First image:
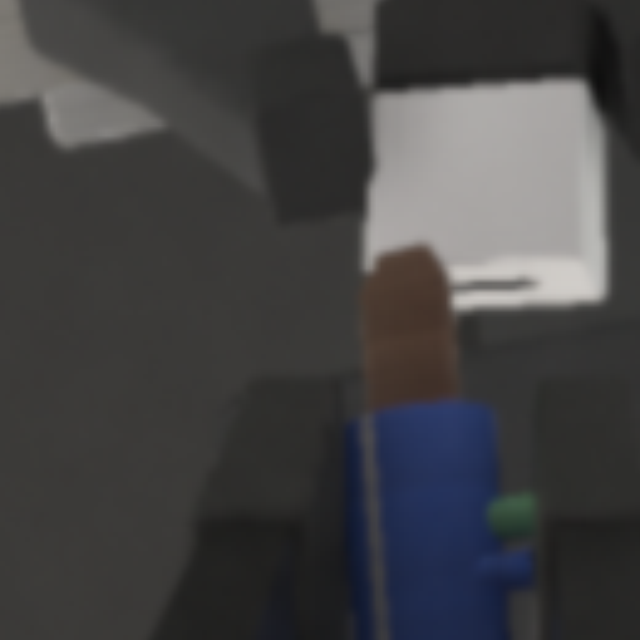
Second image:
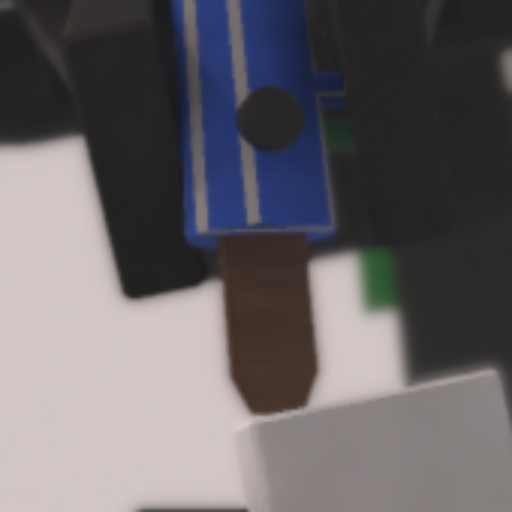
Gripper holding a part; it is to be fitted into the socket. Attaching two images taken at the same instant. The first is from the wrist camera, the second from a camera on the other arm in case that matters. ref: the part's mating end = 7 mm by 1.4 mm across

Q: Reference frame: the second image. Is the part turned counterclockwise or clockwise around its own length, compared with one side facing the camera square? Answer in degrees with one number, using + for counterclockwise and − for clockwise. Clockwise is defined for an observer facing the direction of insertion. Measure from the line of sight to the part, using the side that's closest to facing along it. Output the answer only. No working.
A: +18
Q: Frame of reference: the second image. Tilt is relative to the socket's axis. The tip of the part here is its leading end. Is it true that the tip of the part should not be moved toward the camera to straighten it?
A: Yes
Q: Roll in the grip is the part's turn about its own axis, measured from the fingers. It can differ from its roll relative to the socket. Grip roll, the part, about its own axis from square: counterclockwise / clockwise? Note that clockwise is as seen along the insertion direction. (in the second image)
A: counterclockwise
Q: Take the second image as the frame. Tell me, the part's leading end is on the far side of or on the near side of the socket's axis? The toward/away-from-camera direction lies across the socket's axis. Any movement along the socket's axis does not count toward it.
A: far side
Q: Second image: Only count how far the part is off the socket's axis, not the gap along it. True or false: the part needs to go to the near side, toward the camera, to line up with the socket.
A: True
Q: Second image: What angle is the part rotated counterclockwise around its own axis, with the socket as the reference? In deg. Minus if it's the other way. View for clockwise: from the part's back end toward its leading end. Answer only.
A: +11
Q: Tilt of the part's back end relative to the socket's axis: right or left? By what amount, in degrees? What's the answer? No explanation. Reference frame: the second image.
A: right, 5°
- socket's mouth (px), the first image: (488, 285)
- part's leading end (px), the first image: (402, 250)
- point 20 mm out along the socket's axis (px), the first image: (486, 543)
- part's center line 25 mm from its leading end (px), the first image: (427, 589)
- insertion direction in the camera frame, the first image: [0.01, -0.98, 0.22]
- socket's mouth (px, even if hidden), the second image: (361, 397)
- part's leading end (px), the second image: (278, 413)
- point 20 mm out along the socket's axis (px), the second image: (304, 110)
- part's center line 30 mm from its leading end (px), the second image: (243, 28)
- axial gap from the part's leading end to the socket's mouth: 0.0003 m
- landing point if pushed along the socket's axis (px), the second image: (279, 418)
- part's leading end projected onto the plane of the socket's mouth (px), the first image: (402, 245)
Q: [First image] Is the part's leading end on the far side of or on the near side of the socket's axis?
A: near side
